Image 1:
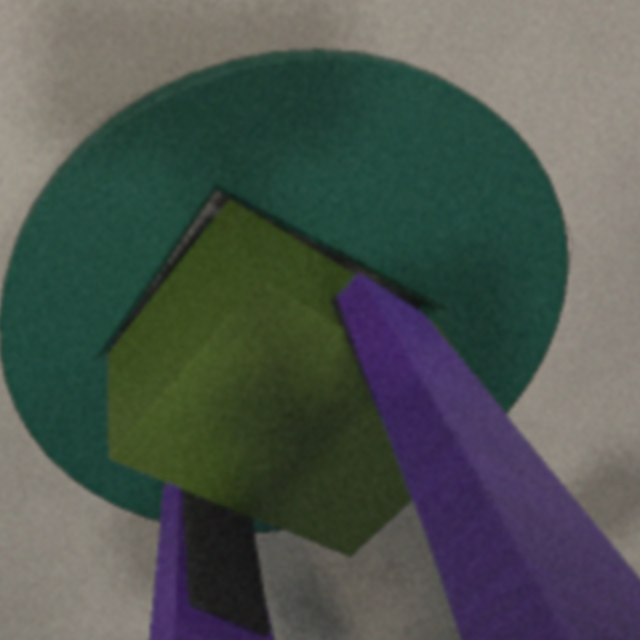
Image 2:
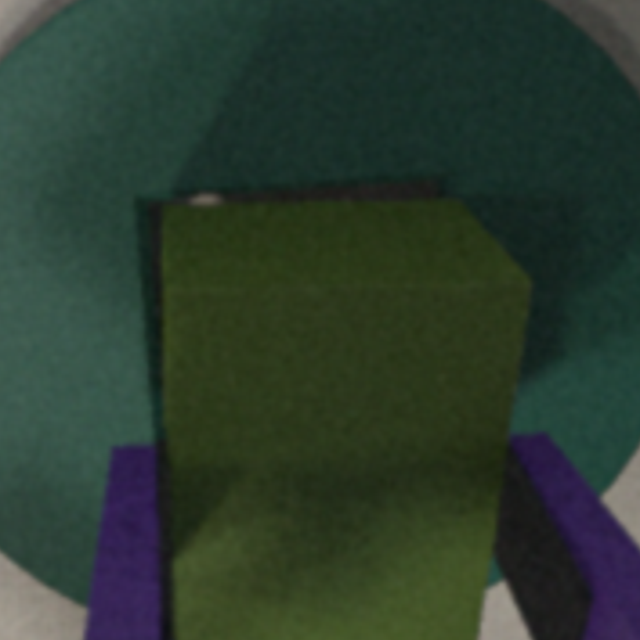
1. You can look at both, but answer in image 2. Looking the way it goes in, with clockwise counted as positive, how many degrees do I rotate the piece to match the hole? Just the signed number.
-3
